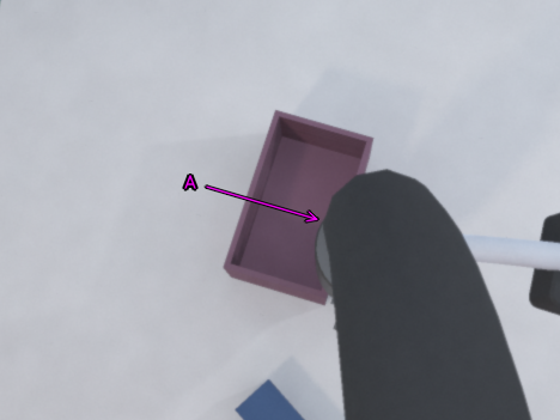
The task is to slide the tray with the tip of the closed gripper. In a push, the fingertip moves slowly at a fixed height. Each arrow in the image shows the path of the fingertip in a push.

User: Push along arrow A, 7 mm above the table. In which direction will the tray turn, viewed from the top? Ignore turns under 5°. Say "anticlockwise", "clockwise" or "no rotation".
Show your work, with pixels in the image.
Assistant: The push goes from (206, 186) to (316, 219).
In the image, it goes mostly right.
The center of mass is at (300, 211).
The push's line passes through the center of mass.
Pushing right, through the center of mass, slides it with almost no turn.
Answer: no rotation
